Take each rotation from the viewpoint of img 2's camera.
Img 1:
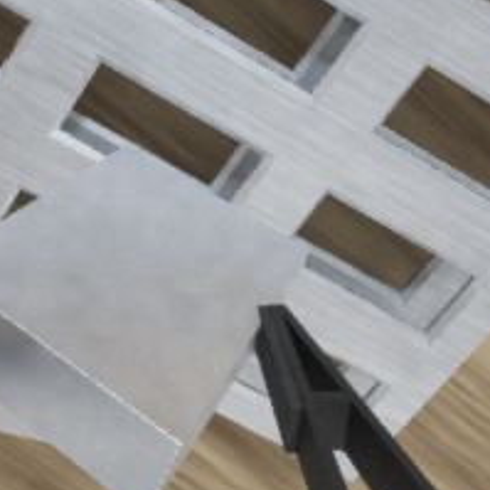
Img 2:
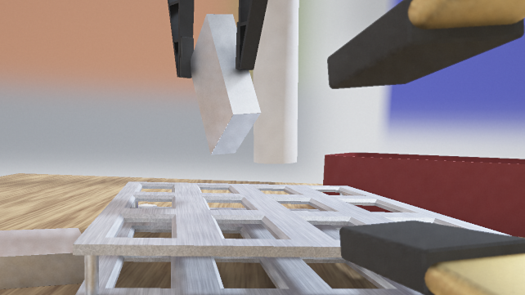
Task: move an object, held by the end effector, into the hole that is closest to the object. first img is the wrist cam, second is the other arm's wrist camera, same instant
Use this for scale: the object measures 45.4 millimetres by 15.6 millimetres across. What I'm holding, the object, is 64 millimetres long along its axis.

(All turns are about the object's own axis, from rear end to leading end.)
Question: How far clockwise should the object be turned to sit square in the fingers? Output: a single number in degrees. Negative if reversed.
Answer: 19
